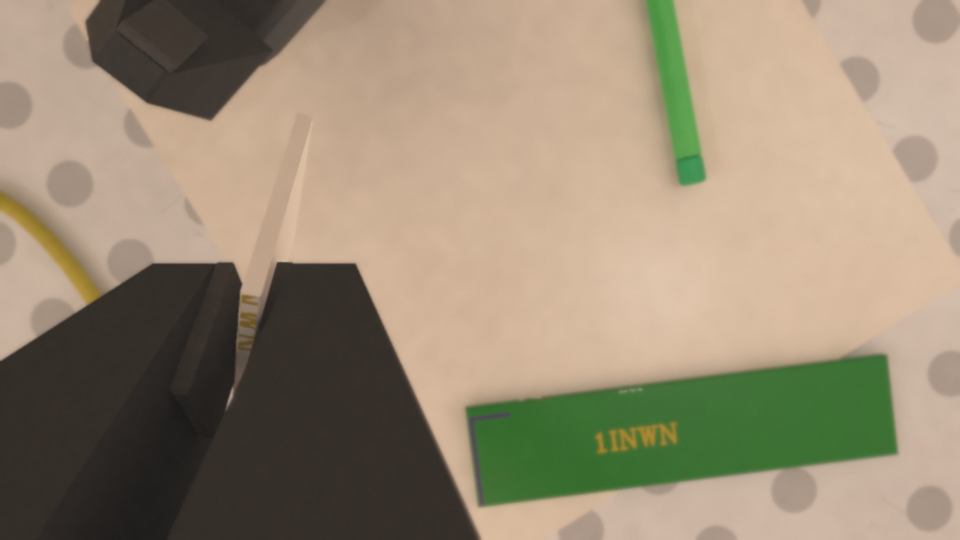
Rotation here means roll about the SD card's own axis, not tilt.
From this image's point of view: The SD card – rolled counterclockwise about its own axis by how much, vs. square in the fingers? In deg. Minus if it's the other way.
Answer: -18
